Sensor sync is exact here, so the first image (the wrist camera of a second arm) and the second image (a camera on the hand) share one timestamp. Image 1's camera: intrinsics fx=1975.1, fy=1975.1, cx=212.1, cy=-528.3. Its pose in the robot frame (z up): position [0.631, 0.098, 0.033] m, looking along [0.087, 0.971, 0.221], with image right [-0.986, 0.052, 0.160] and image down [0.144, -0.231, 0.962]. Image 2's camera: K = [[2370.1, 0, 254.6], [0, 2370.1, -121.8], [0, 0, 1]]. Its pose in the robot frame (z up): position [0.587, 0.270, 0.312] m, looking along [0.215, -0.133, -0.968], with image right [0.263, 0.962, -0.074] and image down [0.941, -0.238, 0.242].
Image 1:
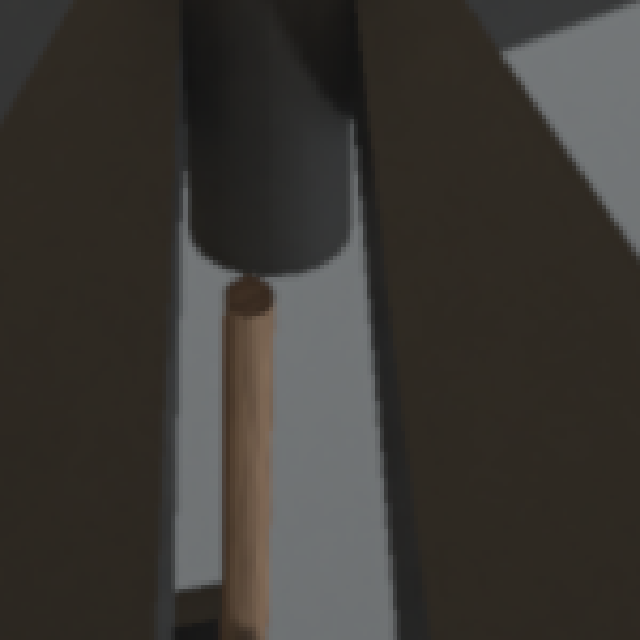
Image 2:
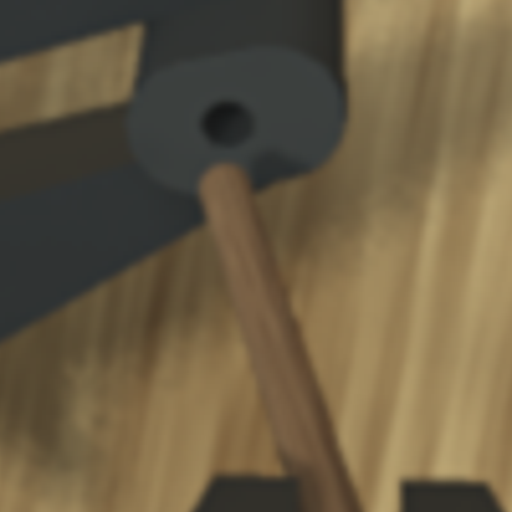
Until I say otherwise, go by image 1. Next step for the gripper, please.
Swing the gripped round peg's tail end 11 deg closer to the camera, pivoting on its tip. Shift the gripped round peg 1.6 mm right. Then guide it straight in.
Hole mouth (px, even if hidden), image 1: (267, 209)
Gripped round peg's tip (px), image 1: (249, 296)
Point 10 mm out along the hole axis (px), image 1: (269, 320)
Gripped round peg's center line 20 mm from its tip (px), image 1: (246, 471)
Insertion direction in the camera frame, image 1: [-0.02, -0.97, -0.23]
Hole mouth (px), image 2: (228, 125)
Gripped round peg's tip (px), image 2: (224, 186)
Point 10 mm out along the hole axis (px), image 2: (222, 184)
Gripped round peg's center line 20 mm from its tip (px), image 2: (265, 313)
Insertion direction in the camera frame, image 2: [0.04, -0.37, 0.93]
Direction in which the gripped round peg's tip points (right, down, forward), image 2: [-0.16, -0.35, 0.92]
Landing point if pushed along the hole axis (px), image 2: (228, 142)
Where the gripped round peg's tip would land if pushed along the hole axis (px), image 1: (247, 212)
